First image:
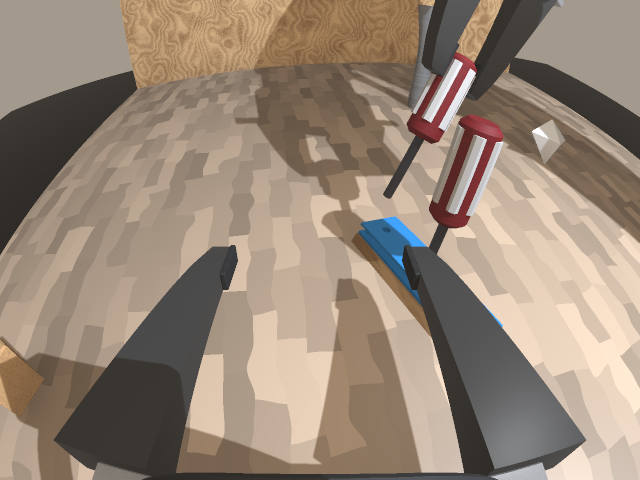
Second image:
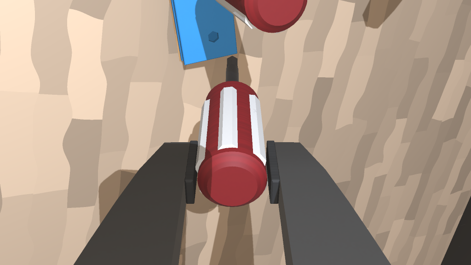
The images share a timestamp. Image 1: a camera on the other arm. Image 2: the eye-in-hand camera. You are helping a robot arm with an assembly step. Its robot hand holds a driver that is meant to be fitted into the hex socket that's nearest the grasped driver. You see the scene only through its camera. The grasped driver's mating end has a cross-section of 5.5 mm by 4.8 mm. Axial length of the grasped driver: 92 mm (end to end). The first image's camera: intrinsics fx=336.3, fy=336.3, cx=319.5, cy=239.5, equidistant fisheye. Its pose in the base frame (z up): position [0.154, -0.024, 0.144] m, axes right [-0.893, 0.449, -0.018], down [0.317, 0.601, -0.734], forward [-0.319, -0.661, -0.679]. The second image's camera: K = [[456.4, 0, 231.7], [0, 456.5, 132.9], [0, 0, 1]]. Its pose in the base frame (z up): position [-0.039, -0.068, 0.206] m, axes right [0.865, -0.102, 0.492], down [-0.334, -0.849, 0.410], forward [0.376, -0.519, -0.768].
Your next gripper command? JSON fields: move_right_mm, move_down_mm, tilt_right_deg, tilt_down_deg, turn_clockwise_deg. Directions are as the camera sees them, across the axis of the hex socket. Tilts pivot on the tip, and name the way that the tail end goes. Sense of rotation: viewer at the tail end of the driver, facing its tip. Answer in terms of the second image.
{"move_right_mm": -2.8, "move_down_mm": -5.6, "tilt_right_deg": 19, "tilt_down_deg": -3, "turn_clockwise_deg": -6}
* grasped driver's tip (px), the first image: [386, 196]
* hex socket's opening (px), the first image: [386, 229]
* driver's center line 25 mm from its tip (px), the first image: [407, 159]
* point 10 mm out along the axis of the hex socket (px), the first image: [390, 216]
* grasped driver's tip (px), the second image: [232, 61]
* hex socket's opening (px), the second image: [213, 36]
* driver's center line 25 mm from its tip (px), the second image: [232, 85]
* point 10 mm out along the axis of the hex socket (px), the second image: [219, 43]
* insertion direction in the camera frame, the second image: [-0.32, -0.47, 0.83]
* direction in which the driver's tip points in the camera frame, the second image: [0.00, -0.53, 0.85]
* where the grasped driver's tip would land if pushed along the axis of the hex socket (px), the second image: [219, 47]
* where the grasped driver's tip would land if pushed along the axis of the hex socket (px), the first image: [378, 224]
